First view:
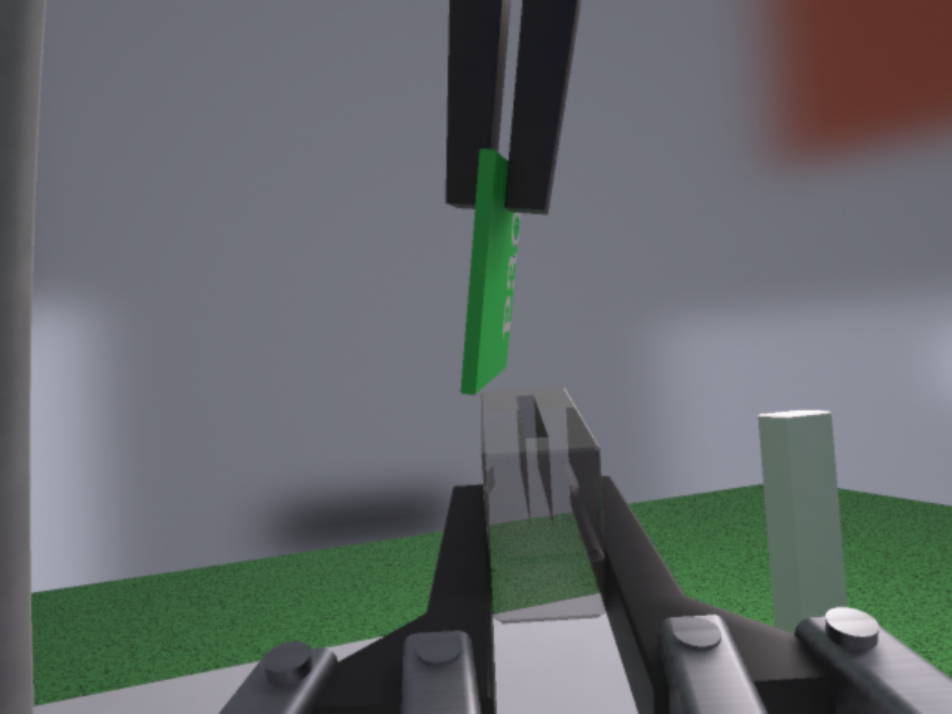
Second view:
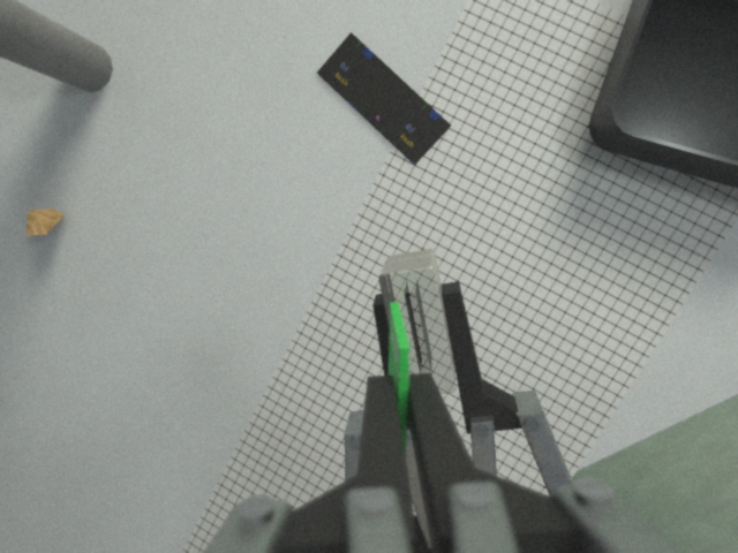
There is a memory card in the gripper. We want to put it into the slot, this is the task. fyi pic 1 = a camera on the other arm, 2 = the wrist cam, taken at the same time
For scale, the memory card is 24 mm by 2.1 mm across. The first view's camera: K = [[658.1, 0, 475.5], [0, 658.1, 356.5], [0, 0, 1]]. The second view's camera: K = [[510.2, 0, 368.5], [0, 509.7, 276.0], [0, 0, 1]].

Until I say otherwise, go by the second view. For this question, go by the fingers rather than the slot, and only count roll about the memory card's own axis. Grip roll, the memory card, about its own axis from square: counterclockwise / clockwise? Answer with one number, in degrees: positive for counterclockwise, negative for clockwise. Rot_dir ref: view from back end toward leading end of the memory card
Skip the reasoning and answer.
-4
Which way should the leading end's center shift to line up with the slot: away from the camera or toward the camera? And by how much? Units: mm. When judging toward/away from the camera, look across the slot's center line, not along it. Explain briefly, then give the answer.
The second view: leading end at x=393, y=346, slot at x=418, y=335
The first view: leading end at x=485, y=379, slot at x=530, y=414
Let g be the gap along the axis, d the offset away from the second view's camera, and s the offset to the right in the second view
s ≈ -6.1 mm
In the second view it looks 3.5 mm out along the axis: 0.37 g + 0.93 d + 0.05 s = 3.5
In the first view it looks 5.6 mm out along the axis: 0.97 g - 0.25 d - 0.07 s = 5.6
Solving: g = 5.8 mm, d = 1.8 mm
=> toward, 1.8 mm
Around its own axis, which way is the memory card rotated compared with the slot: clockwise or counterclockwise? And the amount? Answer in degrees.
clockwise, 12°
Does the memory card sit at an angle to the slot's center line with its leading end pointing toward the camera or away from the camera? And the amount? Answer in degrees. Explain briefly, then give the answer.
If it were straight, the memory card would be seen about 24° from end-on
It's seen about 21° from end-on
Its back end leans 24 - 21 = 3° toward the camera, so its leading end points away from the camera
=> away, 3°
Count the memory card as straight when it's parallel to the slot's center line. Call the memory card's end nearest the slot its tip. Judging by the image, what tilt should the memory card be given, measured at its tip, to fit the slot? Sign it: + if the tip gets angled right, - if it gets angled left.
8°
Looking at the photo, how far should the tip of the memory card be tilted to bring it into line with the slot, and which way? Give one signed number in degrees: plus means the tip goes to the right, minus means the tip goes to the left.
8°
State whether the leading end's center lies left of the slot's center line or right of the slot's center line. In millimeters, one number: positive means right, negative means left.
-6.1
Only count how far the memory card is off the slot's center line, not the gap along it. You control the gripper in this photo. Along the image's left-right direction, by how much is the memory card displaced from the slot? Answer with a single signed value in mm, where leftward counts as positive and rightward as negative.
+6.1 mm
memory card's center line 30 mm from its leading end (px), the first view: x=503, y=177
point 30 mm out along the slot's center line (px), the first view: x=518, y=214
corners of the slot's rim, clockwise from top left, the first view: x=515, y=396, x=533, y=395, x=548, y=436, x=525, y=438
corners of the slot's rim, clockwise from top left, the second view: x=403, y=293, x=415, y=291, x=431, y=376, x=420, y=377
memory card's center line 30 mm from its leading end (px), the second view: x=402, y=398
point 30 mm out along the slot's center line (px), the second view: x=412, y=387
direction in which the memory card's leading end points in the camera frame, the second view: [-0.02, -0.23, 0.97]
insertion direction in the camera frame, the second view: [0.13, -0.26, 0.96]
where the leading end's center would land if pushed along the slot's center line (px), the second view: x=394, y=337
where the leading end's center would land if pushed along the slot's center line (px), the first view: x=488, y=416
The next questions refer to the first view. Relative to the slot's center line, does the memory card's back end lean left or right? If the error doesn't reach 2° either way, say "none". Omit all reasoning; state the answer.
right
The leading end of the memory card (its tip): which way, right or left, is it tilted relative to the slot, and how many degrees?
Left, 9°
